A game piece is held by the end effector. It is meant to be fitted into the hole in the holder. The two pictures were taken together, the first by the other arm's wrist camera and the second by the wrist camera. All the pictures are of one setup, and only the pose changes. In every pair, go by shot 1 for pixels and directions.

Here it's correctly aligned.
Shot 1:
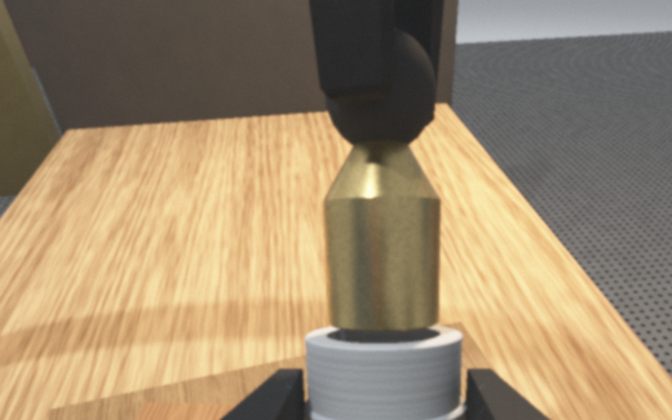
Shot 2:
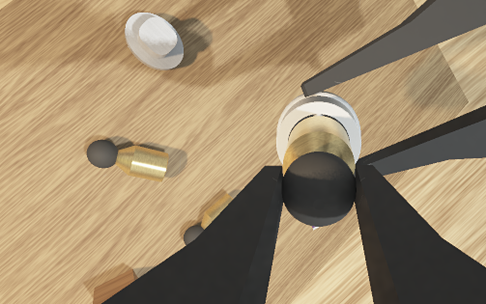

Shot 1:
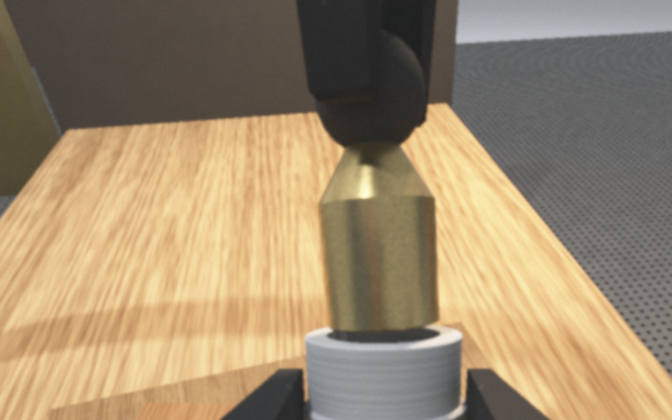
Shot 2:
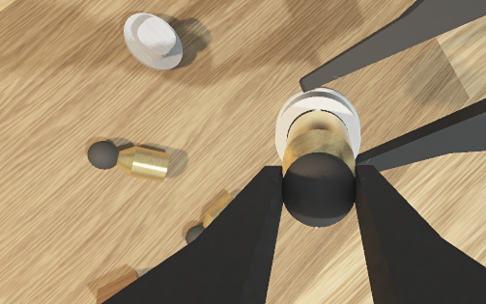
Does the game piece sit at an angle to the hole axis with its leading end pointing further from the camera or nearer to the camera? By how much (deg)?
1.0° nearer
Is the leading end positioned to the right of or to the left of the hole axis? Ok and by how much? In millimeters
0.1 mm right

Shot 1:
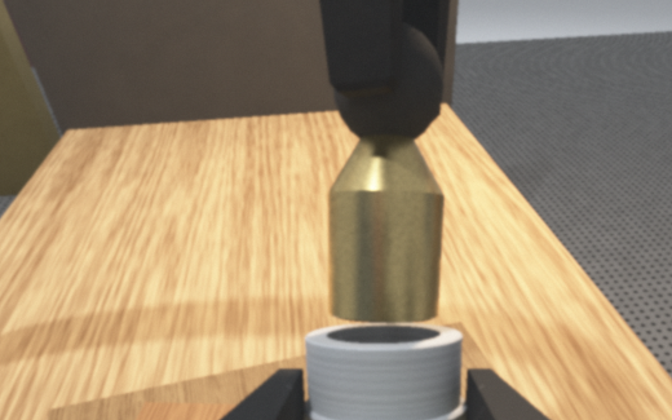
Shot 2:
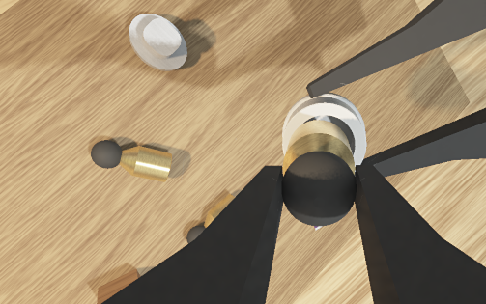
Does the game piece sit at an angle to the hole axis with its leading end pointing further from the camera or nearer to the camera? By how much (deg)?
0.8° further
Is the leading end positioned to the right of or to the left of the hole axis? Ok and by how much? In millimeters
0.0 mm
